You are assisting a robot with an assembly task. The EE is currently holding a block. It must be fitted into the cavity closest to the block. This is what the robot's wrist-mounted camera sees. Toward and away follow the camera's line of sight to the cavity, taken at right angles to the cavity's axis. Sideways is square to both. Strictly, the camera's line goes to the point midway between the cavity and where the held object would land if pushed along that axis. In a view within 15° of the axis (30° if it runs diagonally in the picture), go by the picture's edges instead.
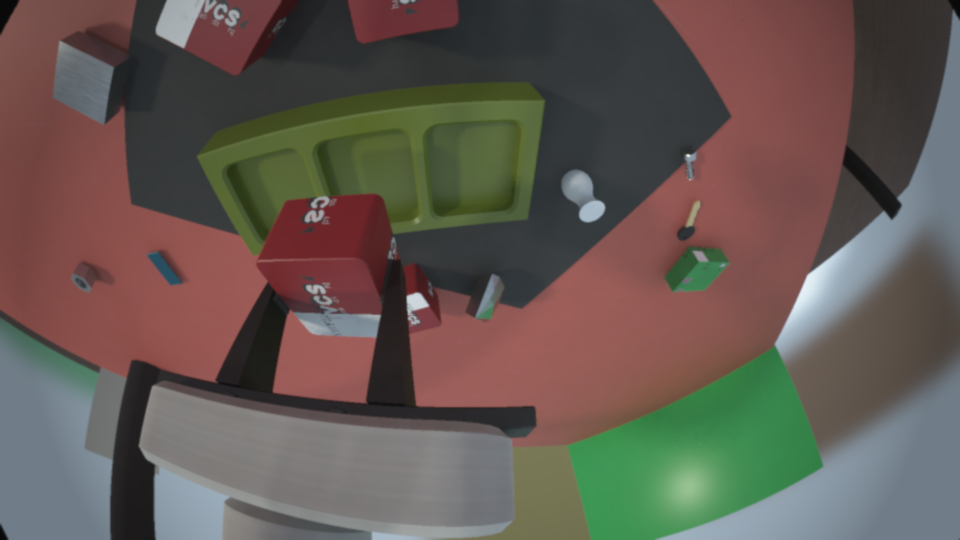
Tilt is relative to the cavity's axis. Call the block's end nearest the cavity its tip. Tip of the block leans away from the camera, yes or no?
No

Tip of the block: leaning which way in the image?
Right

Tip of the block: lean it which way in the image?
Left

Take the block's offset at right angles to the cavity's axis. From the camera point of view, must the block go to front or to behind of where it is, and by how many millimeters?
To behind, 3.2 mm

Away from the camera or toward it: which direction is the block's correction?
Away from the camera.

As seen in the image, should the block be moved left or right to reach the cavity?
Right

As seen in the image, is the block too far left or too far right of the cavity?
Too far left

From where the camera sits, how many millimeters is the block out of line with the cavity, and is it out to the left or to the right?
6.6 mm, to the left
